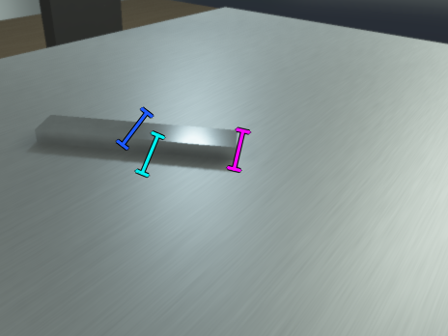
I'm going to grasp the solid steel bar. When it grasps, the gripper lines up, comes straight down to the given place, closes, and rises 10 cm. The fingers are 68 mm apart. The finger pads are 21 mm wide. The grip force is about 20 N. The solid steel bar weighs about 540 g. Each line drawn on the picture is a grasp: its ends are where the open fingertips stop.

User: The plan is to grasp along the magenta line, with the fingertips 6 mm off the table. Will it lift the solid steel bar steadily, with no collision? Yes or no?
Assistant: No
